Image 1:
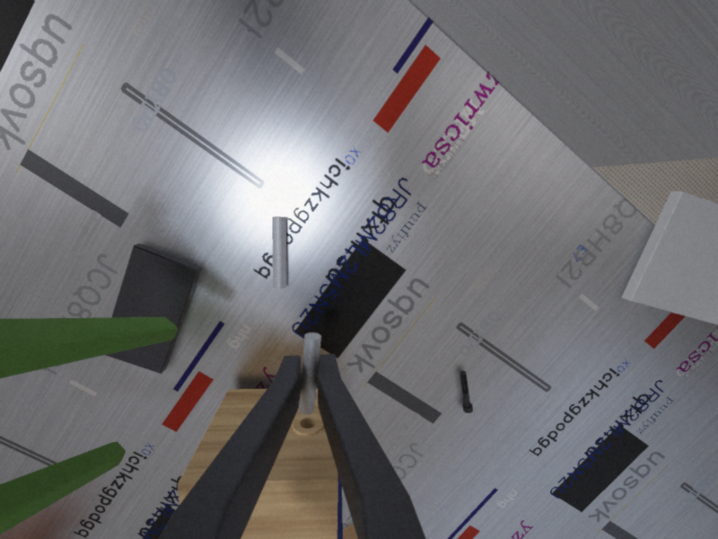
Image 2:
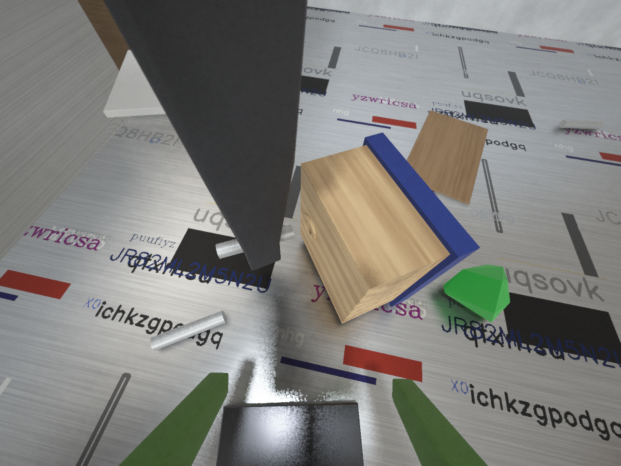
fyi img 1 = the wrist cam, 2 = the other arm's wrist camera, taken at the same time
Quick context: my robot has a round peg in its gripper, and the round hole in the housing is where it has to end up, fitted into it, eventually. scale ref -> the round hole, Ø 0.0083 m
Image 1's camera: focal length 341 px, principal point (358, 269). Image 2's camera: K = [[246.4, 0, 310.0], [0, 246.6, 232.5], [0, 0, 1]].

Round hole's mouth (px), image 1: (308, 422)
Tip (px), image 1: (306, 409)
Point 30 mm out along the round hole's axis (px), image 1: (307, 368)
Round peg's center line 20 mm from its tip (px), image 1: (309, 372)
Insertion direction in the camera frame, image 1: [-0.03, 0.97, 0.23]
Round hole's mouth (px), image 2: (308, 227)
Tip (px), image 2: (292, 231)
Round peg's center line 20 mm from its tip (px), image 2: (255, 241)
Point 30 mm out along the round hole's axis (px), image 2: (255, 246)
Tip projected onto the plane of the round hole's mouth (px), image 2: (309, 225)
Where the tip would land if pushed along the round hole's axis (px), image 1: (306, 426)

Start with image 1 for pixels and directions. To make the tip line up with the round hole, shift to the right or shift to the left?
Right

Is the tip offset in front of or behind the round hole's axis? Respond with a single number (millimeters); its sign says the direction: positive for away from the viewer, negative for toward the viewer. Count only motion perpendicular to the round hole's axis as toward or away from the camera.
-2.7

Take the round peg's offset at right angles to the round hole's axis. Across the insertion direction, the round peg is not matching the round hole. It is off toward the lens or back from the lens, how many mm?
Toward the lens, 2.7 mm.
